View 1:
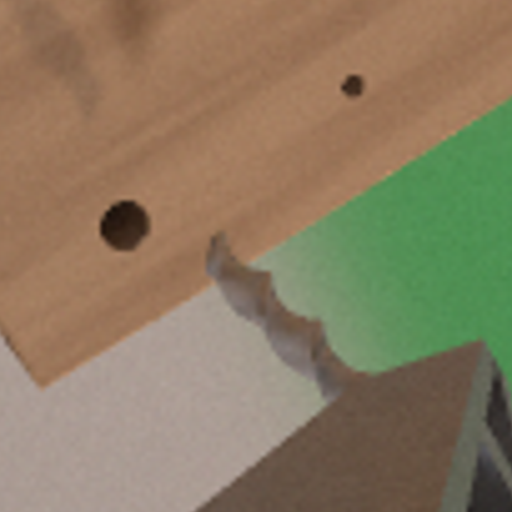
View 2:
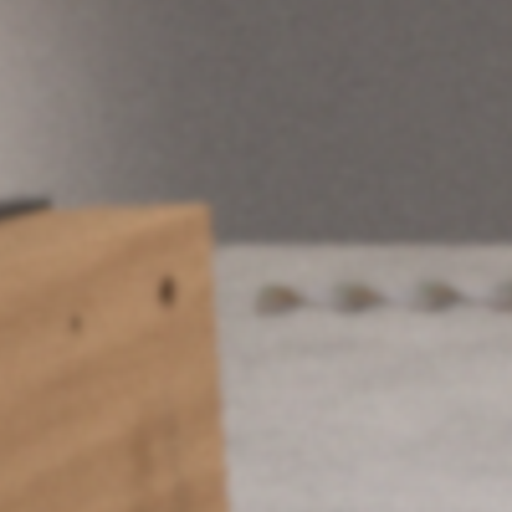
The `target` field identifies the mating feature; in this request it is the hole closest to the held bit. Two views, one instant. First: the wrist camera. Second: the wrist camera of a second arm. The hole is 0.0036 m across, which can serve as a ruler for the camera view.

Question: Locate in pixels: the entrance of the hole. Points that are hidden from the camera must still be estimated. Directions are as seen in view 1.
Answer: [125, 225]
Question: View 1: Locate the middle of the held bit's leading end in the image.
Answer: [217, 255]
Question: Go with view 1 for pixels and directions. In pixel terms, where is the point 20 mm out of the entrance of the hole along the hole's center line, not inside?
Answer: [230, 324]
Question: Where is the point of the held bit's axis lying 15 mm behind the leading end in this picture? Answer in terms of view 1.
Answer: [303, 342]
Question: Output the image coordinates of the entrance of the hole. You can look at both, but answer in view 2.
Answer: [168, 294]
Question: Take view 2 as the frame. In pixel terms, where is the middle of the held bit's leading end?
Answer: [260, 299]
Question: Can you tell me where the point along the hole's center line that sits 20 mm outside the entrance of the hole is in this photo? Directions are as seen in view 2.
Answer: [347, 292]
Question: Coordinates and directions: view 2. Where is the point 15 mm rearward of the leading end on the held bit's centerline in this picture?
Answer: [402, 297]
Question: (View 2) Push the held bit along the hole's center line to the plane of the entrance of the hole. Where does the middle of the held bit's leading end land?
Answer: [155, 300]
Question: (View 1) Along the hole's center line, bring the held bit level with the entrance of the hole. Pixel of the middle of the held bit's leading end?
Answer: [157, 203]
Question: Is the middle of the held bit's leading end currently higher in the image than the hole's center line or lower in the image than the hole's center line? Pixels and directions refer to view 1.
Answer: higher
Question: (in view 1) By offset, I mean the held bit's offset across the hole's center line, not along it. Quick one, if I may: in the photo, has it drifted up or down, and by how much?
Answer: Up, 1.3 mm
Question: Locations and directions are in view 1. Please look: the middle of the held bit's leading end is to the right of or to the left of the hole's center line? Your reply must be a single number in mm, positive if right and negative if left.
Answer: 2.4
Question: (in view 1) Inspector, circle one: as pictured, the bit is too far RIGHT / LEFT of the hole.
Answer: Right
